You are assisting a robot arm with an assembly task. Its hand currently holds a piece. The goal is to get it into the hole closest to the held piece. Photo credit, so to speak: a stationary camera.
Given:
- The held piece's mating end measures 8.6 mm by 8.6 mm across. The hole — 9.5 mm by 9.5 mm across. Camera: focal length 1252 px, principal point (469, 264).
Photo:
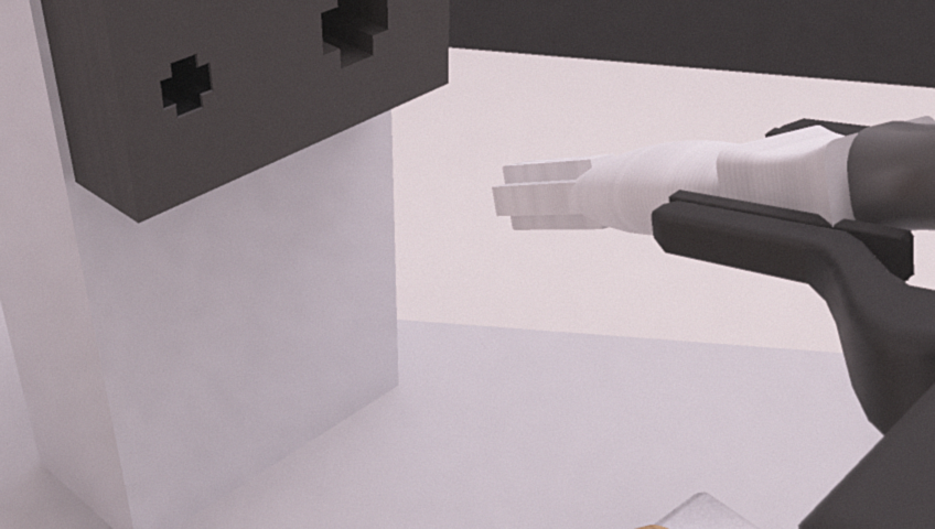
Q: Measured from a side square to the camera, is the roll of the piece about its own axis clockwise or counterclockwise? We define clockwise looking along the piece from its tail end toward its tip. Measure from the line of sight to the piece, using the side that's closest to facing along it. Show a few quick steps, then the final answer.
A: Across its tip, its midline runs from (513, 165) to (523, 225)
Square to the camera, that would run from (516, 164) to (519, 226)
So it's rolled about 9° counterclockwise
Answer: Counterclockwise
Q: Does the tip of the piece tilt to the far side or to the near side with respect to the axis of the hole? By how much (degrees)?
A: 23 degrees to the far side
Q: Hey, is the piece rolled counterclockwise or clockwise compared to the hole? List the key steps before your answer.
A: Across its tip, its midline runs from (513, 165) to (523, 225)
Matched to the hole, that would run from (509, 166) to (527, 224)
So it's rolled about 10° clockwise
Answer: Clockwise
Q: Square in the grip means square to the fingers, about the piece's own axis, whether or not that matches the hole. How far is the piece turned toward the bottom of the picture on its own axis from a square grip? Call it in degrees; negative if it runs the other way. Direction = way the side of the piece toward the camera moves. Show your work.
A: Across its tip, its midline runs from (513, 165) to (523, 225)
Square in the fingers, that would run from (508, 166) to (527, 223)
So it's rolled about 12° toward the top of the picture
Answer: -12
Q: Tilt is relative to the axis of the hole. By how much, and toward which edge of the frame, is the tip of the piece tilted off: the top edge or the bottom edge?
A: 16° toward the bottom edge
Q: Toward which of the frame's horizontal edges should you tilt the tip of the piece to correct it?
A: Toward the top edge
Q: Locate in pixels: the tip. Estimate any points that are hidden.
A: (518, 195)
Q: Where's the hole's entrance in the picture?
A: (187, 86)
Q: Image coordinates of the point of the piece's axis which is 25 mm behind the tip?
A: (648, 189)
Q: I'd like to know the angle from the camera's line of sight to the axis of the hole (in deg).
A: 41
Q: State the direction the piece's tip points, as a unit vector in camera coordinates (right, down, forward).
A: [-0.58, -0.02, 0.82]
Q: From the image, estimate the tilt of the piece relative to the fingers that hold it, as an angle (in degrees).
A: 15
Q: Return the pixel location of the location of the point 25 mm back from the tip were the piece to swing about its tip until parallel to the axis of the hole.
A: (671, 270)
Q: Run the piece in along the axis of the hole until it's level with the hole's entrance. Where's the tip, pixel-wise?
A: (205, 42)
